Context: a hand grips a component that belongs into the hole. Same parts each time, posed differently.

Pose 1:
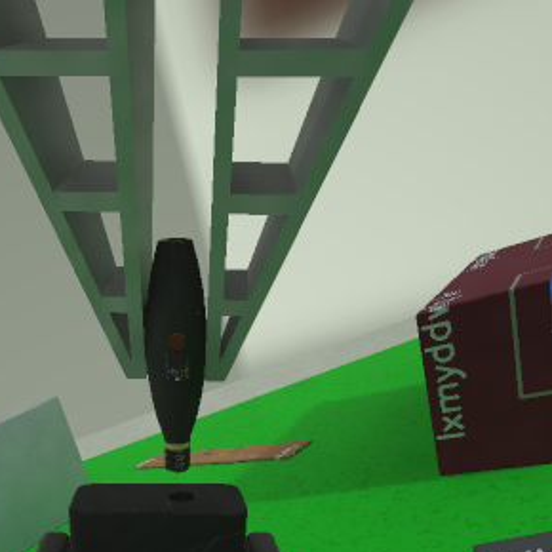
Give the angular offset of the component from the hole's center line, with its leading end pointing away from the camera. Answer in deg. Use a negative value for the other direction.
+11
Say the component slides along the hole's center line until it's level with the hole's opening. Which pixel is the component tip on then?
[177, 493]

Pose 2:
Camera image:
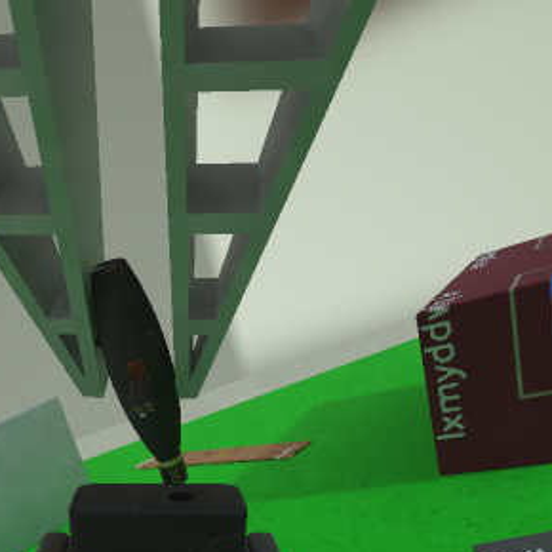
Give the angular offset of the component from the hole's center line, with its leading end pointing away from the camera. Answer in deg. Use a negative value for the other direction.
+19
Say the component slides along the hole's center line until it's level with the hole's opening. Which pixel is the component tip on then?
[175, 501]

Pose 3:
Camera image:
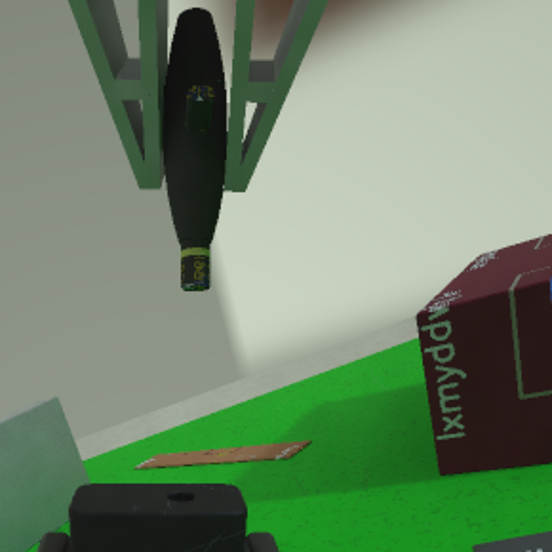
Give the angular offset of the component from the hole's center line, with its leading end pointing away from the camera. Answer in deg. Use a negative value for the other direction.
-13
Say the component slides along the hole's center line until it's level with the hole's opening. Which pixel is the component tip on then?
[190, 496]

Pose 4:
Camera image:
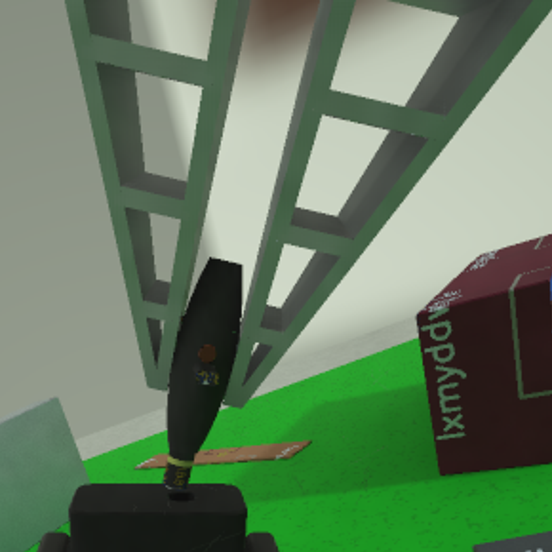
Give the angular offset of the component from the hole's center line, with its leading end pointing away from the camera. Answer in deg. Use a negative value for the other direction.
+1
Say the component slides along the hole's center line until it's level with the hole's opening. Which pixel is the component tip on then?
[174, 499]

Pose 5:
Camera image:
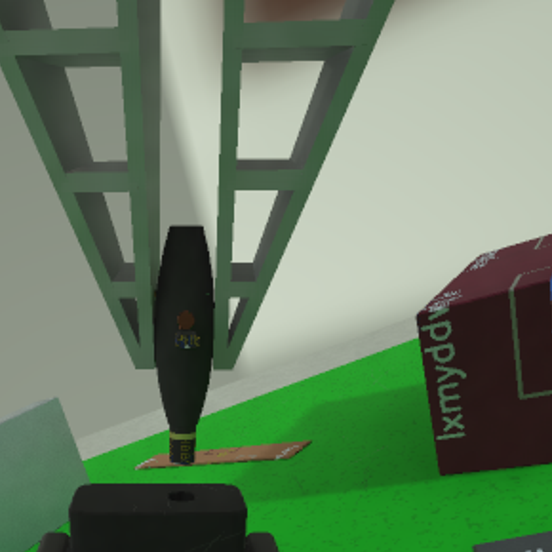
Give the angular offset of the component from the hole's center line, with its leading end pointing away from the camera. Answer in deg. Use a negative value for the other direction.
0
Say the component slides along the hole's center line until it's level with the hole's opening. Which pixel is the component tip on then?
[181, 496]

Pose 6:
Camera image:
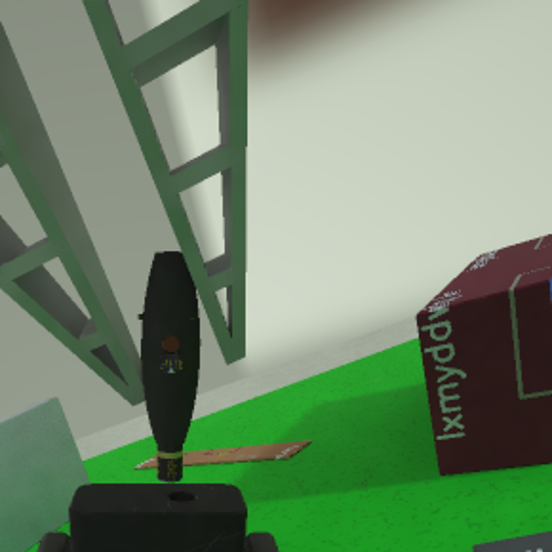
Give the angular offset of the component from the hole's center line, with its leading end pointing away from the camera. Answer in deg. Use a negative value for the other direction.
0
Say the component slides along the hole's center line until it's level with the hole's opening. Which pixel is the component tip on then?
[169, 494]

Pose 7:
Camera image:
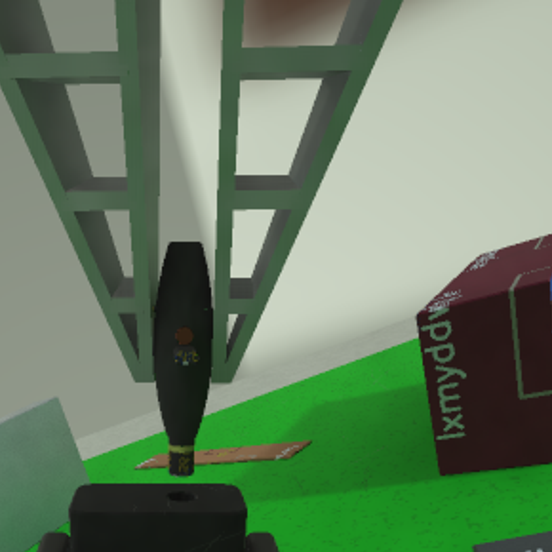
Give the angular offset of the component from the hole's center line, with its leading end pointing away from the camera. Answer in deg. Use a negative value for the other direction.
0
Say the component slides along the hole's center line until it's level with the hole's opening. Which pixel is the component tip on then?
[180, 496]

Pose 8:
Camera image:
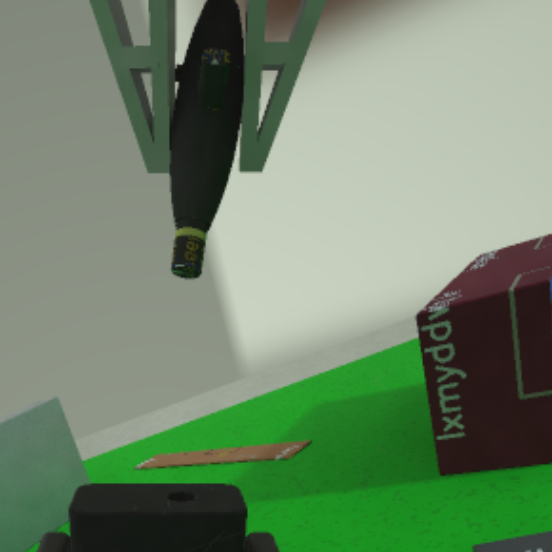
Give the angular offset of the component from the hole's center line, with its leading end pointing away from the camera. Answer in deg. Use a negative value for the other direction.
-21
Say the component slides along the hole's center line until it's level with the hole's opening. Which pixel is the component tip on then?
[181, 508]
